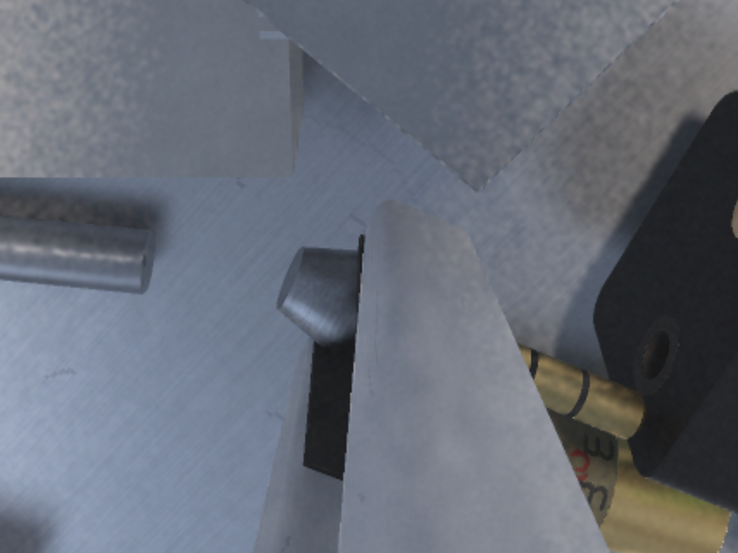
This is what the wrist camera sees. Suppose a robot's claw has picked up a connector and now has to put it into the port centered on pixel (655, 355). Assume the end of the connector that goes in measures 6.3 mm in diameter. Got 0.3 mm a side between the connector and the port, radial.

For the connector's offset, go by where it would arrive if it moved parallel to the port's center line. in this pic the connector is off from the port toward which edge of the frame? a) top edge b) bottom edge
b
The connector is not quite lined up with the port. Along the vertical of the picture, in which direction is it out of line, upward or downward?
Downward
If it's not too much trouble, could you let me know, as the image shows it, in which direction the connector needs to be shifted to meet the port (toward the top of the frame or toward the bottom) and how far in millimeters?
Toward the top of the frame, 8.6 mm
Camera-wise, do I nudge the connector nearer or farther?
farther
